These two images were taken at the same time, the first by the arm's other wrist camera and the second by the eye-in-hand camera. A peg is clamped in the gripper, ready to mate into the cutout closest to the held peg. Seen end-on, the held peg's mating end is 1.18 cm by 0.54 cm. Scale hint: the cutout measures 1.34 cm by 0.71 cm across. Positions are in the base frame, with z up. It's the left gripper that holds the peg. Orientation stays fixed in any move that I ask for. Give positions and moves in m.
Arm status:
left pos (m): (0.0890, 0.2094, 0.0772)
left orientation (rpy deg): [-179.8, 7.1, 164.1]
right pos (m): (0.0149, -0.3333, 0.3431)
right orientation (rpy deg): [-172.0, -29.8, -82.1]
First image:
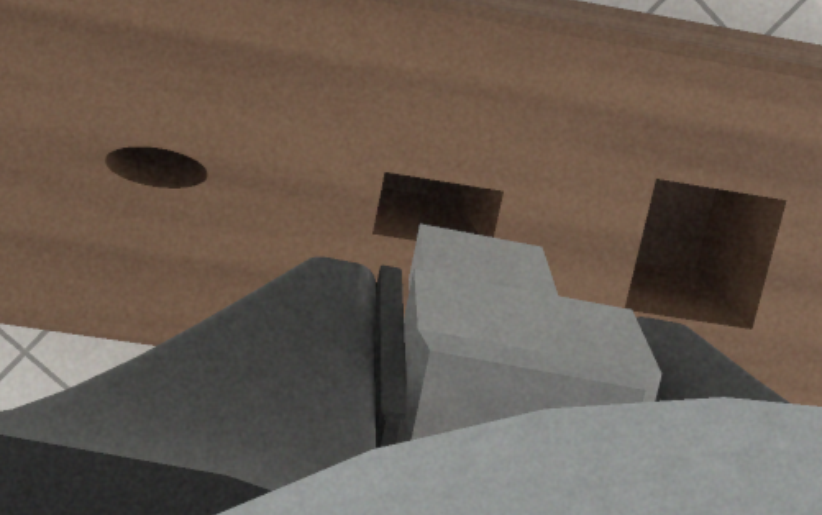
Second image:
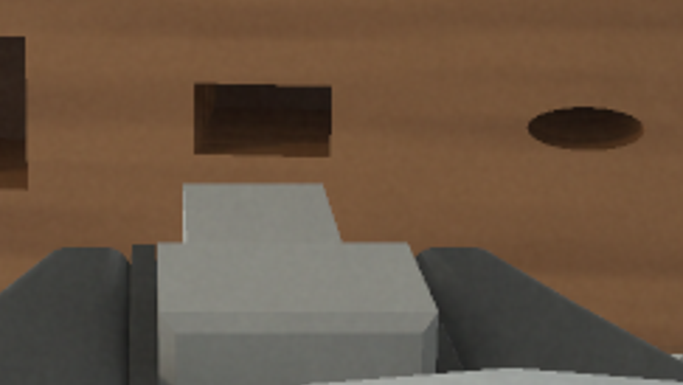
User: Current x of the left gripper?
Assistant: 0.0890 m
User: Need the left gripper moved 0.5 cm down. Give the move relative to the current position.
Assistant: (0.0000, 0.0000, -0.0050)
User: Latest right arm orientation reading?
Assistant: [-172.0, -29.8, -82.1]
